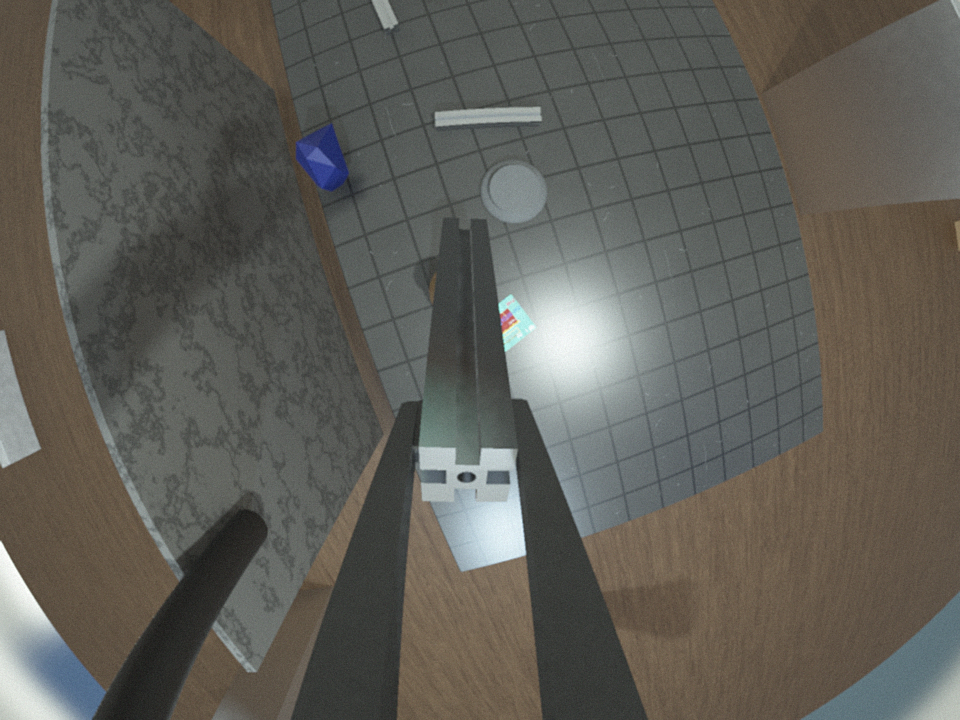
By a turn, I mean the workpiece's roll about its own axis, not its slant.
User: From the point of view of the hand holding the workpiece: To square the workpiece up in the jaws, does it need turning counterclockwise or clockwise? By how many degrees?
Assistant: Counterclockwise, 4.0°

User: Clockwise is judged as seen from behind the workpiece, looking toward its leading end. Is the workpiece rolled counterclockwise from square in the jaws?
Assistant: No

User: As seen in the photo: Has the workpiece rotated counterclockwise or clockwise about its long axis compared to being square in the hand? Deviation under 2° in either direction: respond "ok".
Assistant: Clockwise
